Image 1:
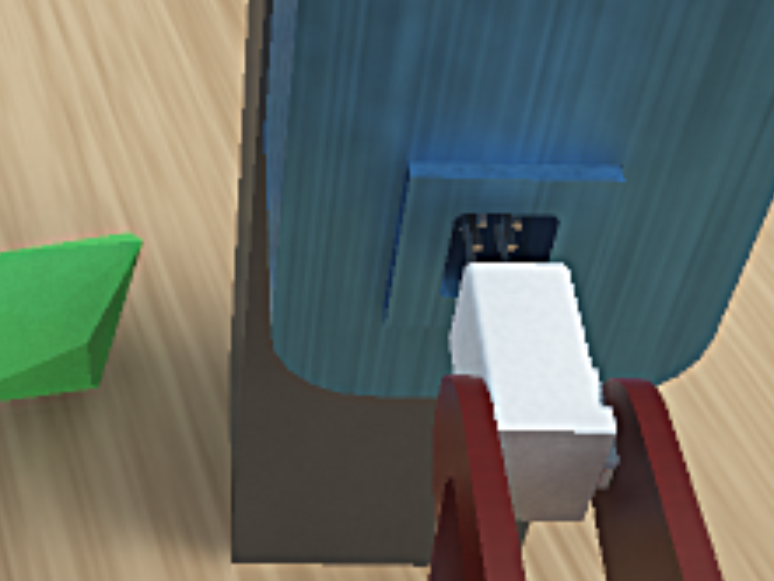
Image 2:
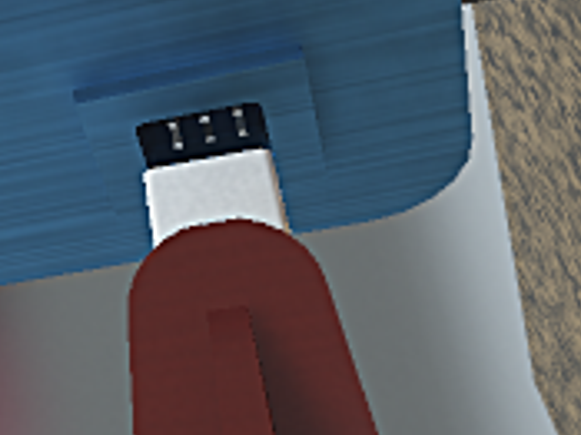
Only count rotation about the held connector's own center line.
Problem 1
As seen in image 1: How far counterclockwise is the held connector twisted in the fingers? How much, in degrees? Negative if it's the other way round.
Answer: 0
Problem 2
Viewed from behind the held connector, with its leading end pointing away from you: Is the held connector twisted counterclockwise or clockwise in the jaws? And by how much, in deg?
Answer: 0°
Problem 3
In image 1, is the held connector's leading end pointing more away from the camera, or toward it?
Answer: Away
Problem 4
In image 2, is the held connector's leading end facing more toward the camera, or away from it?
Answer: Away
